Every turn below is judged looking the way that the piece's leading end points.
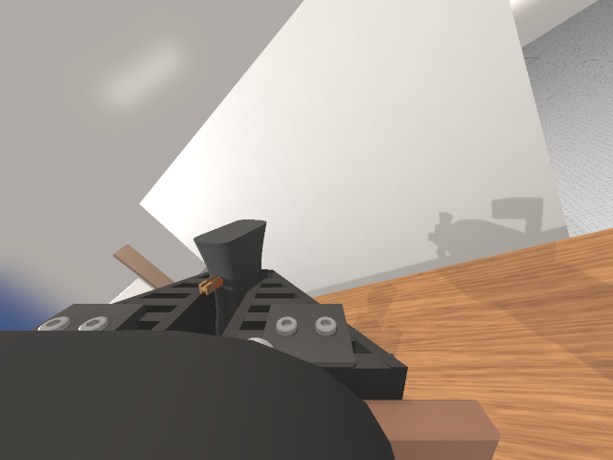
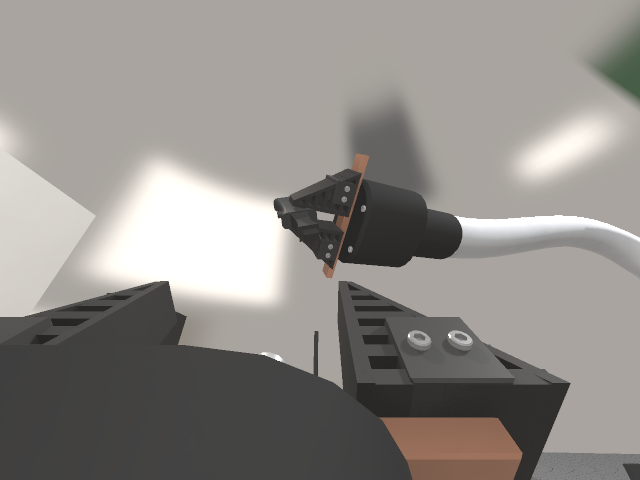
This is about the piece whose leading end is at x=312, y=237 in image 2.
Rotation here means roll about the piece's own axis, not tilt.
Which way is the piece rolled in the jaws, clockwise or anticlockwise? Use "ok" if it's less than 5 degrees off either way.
clockwise
